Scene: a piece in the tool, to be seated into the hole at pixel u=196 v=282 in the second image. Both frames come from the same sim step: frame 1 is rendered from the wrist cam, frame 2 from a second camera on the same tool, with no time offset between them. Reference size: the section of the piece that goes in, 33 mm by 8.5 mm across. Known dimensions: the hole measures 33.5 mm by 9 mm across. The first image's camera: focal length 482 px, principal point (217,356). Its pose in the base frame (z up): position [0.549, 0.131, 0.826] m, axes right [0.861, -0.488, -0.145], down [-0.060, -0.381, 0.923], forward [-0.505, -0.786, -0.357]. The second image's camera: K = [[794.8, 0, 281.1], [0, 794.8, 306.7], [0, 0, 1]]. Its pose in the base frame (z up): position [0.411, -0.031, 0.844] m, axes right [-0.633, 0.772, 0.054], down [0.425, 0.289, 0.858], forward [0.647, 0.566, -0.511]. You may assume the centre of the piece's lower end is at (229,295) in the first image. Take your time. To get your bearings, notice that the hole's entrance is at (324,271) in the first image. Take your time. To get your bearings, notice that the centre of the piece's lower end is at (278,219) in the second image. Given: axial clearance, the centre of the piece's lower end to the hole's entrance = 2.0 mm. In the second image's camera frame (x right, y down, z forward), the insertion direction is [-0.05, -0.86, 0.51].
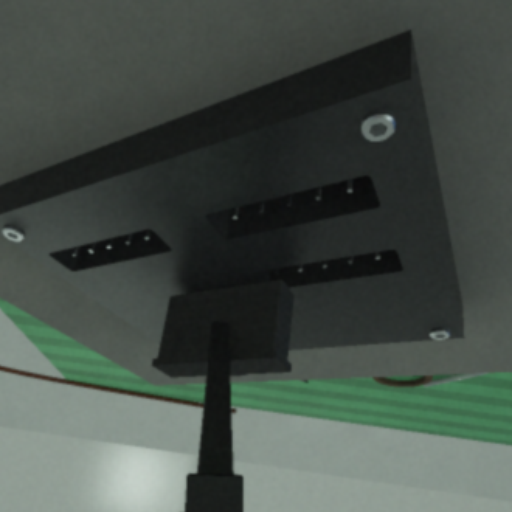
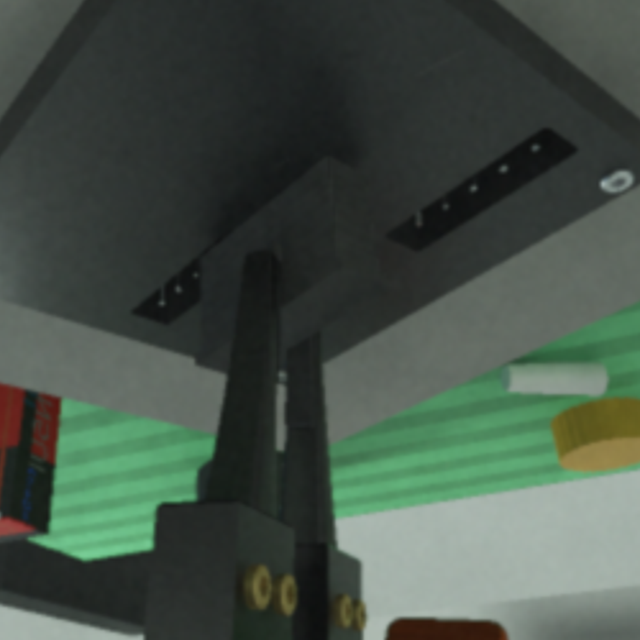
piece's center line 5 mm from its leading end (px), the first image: (226,312)
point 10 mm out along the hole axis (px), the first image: (321,310)
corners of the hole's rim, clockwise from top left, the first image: (251,272), (396,248), (404,271), (266,290)
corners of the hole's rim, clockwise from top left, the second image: (128,313), (229,229), (271,247), (167,325)
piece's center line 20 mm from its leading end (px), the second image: (285,326)
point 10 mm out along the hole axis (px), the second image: (195,329)
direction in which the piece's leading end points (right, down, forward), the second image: [-0.05, -0.86, 0.51]
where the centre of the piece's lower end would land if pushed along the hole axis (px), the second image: (277,209)
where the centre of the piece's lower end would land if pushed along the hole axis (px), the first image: (230,289)

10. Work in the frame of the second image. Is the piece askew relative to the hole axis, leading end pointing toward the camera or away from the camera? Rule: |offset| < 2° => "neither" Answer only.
neither

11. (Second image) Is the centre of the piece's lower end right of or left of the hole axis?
right

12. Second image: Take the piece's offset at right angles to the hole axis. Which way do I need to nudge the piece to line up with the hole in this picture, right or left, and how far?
Left, 15 mm

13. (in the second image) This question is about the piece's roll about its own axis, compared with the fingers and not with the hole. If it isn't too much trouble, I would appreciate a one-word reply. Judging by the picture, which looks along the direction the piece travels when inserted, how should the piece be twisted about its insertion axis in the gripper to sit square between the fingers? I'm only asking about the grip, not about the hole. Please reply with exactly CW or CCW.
CW

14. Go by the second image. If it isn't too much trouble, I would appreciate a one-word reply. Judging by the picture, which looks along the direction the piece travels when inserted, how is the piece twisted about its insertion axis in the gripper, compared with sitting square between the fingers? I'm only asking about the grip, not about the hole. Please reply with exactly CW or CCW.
CCW

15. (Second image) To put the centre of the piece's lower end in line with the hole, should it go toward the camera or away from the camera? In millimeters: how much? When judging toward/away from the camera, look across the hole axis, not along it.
away, 21 mm

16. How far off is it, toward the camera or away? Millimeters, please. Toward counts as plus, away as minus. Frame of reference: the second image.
+21 mm

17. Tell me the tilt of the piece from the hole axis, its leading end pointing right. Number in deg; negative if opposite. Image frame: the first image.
0
